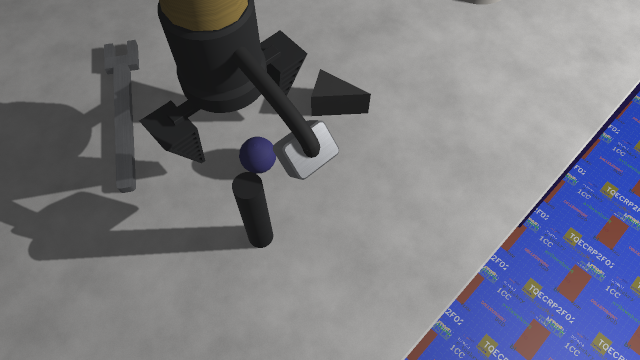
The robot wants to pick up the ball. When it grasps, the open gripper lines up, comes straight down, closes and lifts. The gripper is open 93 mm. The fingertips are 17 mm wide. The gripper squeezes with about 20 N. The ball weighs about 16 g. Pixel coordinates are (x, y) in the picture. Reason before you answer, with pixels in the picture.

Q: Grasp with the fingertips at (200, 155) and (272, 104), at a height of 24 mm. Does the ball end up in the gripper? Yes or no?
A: Way in: clear.
Between the pads: nothing. They close 9 mm to the side of it.
Answer: No
